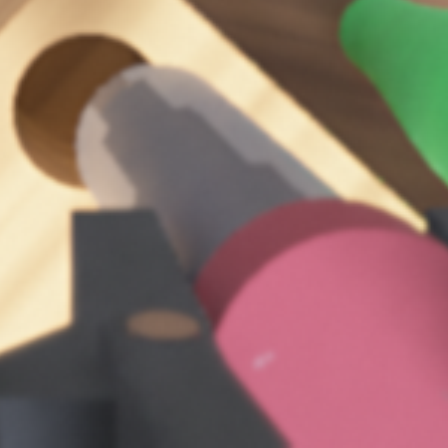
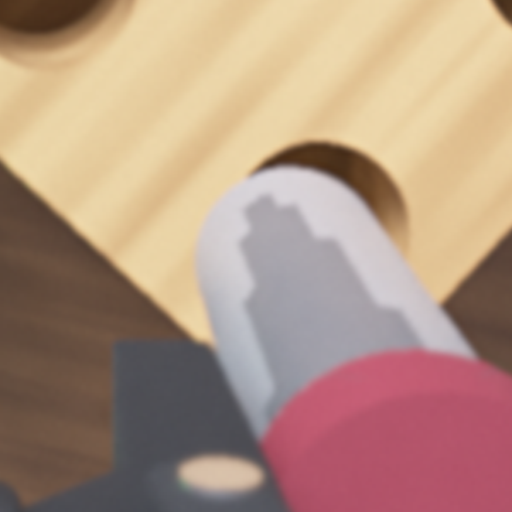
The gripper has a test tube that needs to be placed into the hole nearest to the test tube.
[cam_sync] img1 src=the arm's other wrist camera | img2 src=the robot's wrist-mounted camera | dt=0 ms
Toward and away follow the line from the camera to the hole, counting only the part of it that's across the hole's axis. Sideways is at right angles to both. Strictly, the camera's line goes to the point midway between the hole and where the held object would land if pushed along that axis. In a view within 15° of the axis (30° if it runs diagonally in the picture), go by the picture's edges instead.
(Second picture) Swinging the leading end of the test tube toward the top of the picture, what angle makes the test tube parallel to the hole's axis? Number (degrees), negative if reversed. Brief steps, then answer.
Leading end at (288, 260)
50 mm back along its center line: (373, 433)
If it were straight, that would be at (403, 423)
The difference has a component of 10.1 px toward the bottom of the picture
At about 12.89 px/mm, that's 10.1 / 12.89 = 0.8 mm
Its back end leans asin(0.8 / 50) = 1° that way, so its leading end points toward the top of the picture
So: -1
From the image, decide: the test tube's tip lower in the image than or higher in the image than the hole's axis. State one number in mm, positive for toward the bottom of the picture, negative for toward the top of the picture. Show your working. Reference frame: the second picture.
Leading end at (288, 260), hole at (319, 230)
Gap along the axis ≈ 15.2 mm
Pushed straight in, it lands at (264, 227)
Its miss has a component of 3.4 px toward the top of the picture
Scale that way ≈ 8.81 px/mm
Offset = 3.4 / 8.81 = 0.4 mm
So: -0.4
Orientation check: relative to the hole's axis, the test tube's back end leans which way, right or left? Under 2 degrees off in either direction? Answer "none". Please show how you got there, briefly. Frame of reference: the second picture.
Leading end at (288, 260)
50 mm back along its center line: (373, 433)
If it were straight, that would be at (403, 423)
The difference has a component of 30.3 px left
At about 12.92 px/mm, that's 30.3 / 12.92 = 2.3 mm
Its back end leans asin(2.3 / 50) = 3° that way, so its leading end points right
So: left
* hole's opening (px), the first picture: (90, 111)
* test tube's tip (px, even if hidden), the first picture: (157, 144)
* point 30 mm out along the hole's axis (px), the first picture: (121, 175)
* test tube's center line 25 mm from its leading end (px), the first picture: (205, 202)
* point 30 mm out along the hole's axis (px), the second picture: (380, 303)
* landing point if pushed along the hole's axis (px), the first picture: (138, 114)
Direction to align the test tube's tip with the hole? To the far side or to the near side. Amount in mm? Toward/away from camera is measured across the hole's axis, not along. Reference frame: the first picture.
near side, 3.3 mm
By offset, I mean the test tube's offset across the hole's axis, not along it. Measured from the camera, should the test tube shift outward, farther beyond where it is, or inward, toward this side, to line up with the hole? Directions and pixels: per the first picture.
Inward
